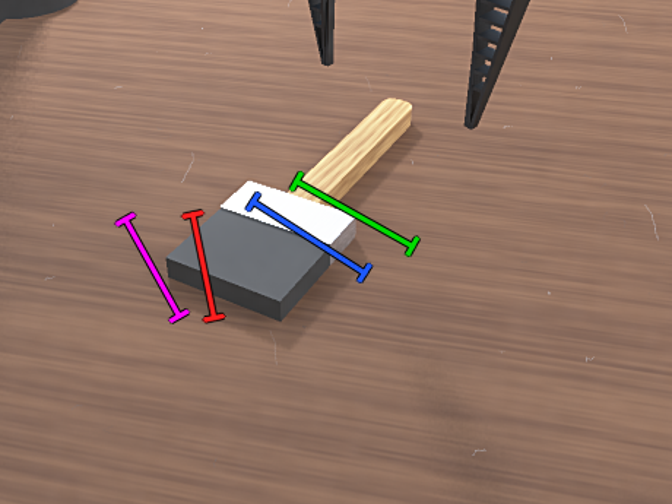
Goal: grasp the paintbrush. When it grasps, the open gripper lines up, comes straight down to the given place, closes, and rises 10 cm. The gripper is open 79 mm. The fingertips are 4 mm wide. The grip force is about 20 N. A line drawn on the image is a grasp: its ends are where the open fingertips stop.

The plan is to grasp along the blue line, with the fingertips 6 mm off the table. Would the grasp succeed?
No.
